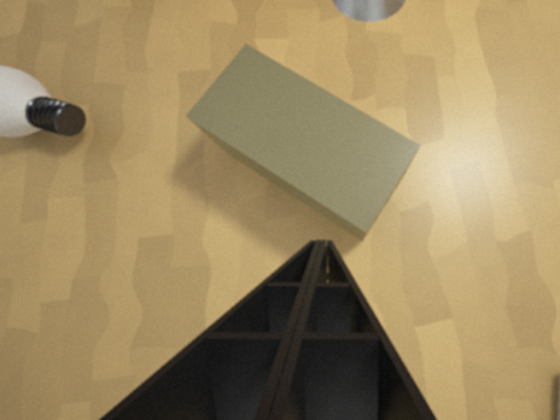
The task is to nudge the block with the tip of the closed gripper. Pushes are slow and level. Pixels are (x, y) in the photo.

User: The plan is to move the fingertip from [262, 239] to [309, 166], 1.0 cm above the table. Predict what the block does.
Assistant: It slides along with almost no turn.
